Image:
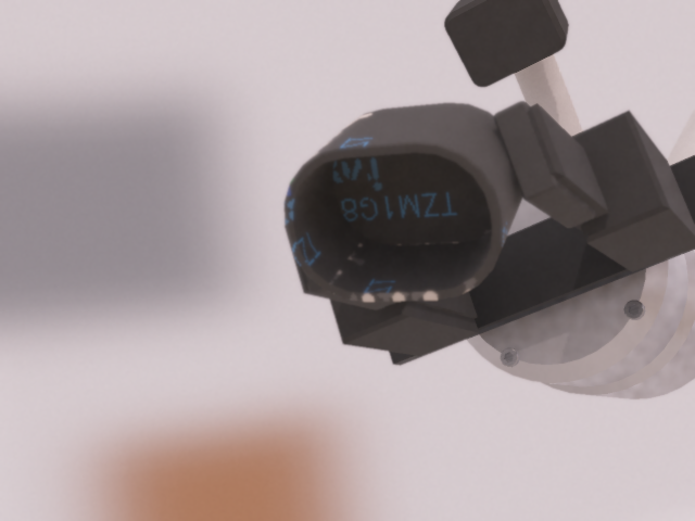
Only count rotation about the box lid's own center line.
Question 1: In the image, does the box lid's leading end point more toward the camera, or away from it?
Toward

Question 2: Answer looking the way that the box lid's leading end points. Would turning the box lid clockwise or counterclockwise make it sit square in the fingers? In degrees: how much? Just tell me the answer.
Clockwise, 20 degrees

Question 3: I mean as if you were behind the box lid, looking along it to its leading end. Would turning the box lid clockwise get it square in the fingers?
Yes
